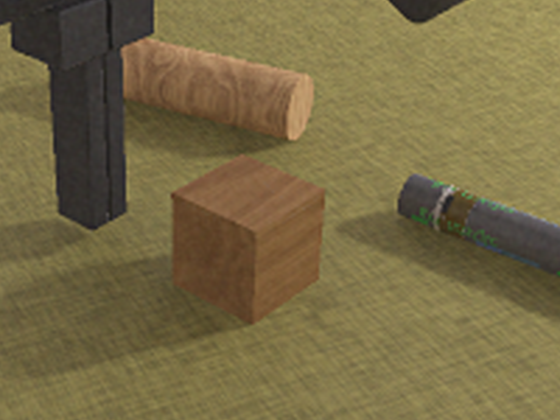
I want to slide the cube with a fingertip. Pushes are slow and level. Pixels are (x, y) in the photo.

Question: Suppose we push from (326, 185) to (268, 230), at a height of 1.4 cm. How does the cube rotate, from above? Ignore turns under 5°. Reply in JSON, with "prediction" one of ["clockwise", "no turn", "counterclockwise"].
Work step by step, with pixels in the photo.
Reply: In the photo, it goes mostly left.
The center of mass is at (247, 237). Projected to the push's height, it's at (247, 245).
The push's line passes through the center of mass.
Pushing left, through the center of mass, slides it with almost no turn.
Answer: {"prediction": "no turn"}
